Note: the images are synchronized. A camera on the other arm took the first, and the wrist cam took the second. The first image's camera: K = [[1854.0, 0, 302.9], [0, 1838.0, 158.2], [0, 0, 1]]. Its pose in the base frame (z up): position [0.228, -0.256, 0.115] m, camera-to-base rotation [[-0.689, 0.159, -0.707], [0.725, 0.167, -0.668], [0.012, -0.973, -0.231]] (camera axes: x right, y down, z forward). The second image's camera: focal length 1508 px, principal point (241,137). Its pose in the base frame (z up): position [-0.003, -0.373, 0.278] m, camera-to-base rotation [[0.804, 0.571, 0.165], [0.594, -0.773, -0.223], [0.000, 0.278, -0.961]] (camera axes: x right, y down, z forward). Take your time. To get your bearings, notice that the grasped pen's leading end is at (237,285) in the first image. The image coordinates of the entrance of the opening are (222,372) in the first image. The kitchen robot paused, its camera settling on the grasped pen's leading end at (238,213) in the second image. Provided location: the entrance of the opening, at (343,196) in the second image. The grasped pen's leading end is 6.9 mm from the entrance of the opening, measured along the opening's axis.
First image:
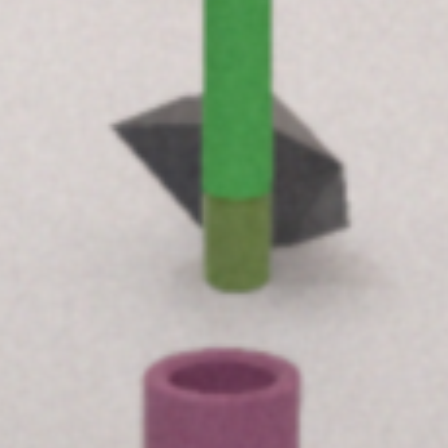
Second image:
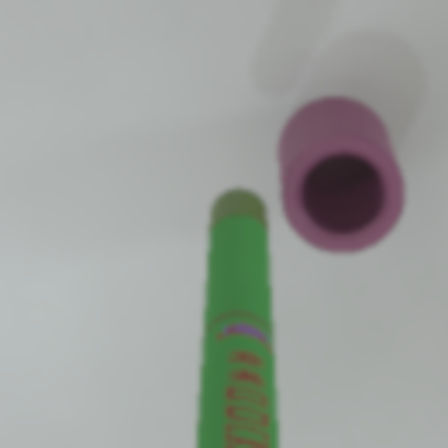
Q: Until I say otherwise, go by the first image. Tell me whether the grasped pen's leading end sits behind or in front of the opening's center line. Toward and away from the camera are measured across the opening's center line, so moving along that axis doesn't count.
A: Behind
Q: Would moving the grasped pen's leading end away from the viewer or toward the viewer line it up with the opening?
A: Toward
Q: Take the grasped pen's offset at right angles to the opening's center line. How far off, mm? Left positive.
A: -2.1 mm
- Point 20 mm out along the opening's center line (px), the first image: (222,233)
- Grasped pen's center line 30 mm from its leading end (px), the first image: (237,85)
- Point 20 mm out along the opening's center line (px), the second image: (351,235)
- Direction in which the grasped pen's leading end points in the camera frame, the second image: [0.00, -0.28, 0.96]
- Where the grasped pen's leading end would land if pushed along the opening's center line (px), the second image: (238,201)
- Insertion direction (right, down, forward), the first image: [-0.01, 0.97, 0.23]
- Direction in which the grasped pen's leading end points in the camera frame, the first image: [-0.01, 0.97, 0.23]
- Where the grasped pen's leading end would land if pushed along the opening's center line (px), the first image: (237,330)
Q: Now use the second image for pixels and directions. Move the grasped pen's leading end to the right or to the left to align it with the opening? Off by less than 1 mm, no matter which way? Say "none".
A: Right
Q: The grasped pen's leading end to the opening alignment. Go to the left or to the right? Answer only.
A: Right
